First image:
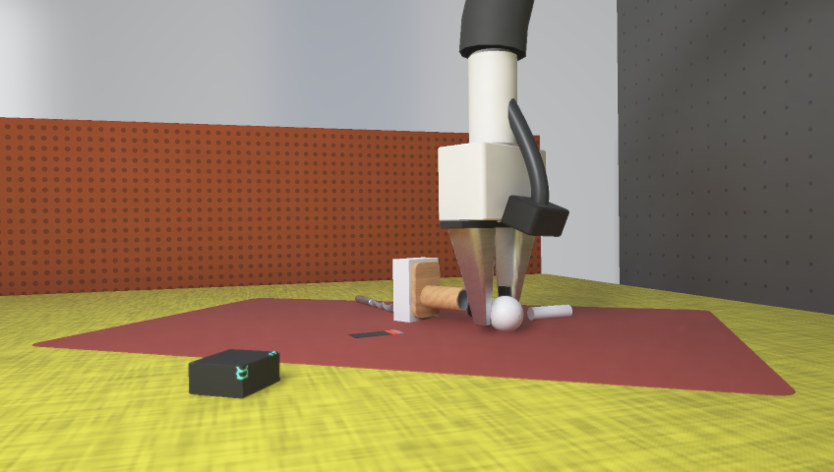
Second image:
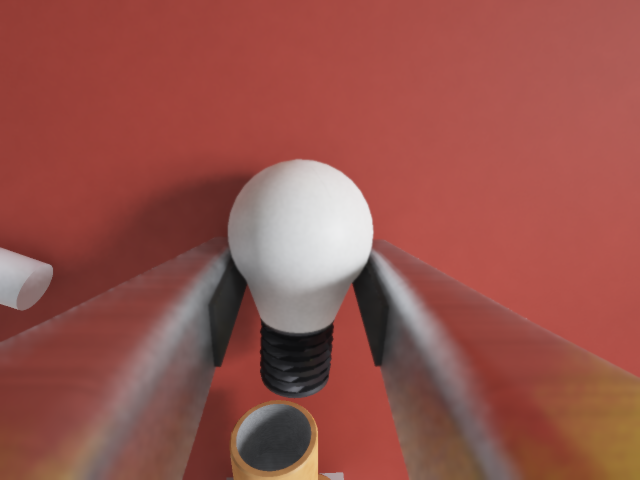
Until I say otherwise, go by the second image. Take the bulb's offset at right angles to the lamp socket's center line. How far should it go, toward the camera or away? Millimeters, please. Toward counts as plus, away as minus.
+4 mm

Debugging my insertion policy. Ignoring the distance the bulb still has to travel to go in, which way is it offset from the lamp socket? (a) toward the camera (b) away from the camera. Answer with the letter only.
b

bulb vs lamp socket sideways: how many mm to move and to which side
6 mm, left

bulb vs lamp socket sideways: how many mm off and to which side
6 mm, right

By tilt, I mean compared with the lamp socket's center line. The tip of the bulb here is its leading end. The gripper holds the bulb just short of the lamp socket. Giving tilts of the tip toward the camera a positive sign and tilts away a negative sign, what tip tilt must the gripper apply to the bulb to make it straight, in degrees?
-4°

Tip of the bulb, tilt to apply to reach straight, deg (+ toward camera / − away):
-4°

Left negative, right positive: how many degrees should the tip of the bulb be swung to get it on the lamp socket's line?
4°

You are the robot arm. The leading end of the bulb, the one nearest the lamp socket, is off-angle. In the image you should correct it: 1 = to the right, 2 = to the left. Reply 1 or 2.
1
